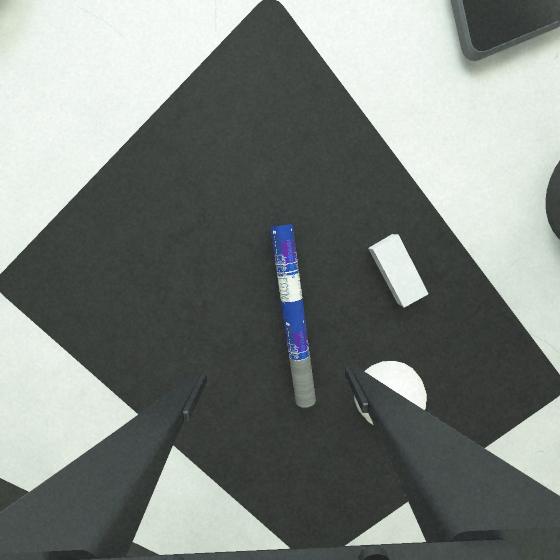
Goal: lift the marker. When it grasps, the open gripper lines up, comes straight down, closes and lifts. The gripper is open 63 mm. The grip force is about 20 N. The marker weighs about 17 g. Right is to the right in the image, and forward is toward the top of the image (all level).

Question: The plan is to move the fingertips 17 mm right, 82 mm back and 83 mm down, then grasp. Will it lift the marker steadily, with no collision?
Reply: No

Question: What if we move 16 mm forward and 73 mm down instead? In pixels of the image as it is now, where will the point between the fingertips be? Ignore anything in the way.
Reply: (275, 298)

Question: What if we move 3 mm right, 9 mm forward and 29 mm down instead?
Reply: (281, 331)

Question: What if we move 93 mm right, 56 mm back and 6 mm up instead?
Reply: (470, 485)

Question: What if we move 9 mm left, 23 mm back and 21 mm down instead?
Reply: (259, 392)

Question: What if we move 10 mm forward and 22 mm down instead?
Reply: (275, 335)

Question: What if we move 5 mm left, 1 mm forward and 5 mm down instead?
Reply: (265, 365)

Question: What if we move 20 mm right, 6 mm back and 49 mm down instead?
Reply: (307, 342)
